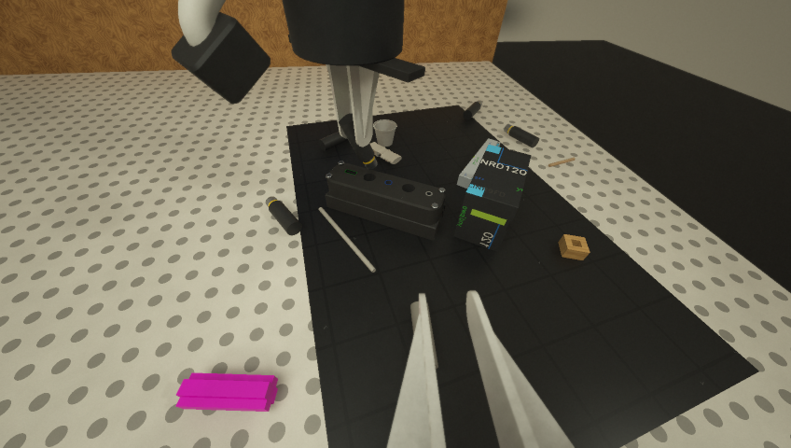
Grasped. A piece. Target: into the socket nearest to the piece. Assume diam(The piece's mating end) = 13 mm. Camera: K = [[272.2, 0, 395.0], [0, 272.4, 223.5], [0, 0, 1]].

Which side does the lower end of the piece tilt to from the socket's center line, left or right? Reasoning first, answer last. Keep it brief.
Lower end at (371, 165)
50 mm back along its center line: (349, 124)
If it were straight, that would be at (369, 118)
The difference has a component of 20.2 px left
At about 1.12 px/mm, that's 20.2 / 1.12 = 18.0 mm
Its tail end leans asin(18.0 / 50) = 21° that way, so its lower end points right
=> Right

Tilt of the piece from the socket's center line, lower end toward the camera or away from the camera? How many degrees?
Away, 4°

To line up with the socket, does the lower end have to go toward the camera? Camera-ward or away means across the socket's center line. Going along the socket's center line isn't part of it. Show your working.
Lower end at (371, 165), socket at (369, 177)
Gap along the axis ≈ 12.0 mm
Pushed straight in, it lands at (372, 174)
Its miss has a component of 2.1 px away from the camera
Scale that way ≈ 0.57 px/mm
Offset = 2.1 / 0.57 = 3.7 mm
=> Yes

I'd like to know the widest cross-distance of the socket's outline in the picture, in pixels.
13 px

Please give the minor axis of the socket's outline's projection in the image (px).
8 px

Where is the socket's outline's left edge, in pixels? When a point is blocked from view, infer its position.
(363, 177)

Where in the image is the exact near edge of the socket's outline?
(369, 181)

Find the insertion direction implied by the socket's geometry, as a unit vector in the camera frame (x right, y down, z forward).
[-0.03, 0.69, 0.73]

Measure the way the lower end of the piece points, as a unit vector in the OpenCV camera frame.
[0.33, 0.58, 0.75]
